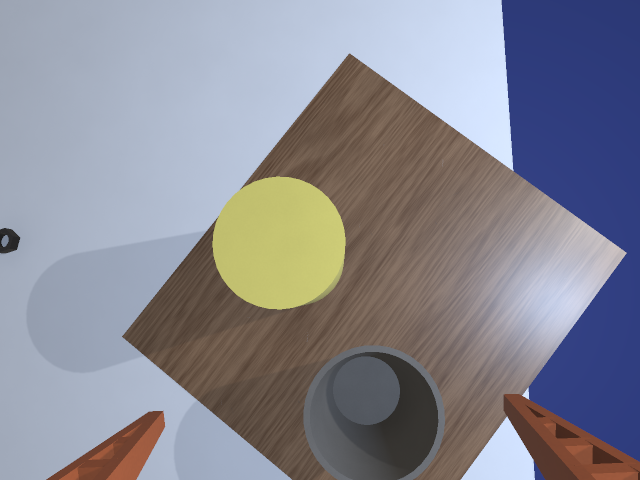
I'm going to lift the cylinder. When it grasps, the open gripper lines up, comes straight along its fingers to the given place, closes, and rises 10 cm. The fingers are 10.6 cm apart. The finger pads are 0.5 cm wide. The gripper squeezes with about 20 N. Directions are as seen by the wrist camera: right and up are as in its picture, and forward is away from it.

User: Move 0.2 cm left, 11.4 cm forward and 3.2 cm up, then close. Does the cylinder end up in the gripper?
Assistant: No

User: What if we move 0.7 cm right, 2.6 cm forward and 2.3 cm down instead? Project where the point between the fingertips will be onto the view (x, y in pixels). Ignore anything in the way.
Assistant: (348, 448)

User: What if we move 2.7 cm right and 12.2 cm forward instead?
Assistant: (375, 336)
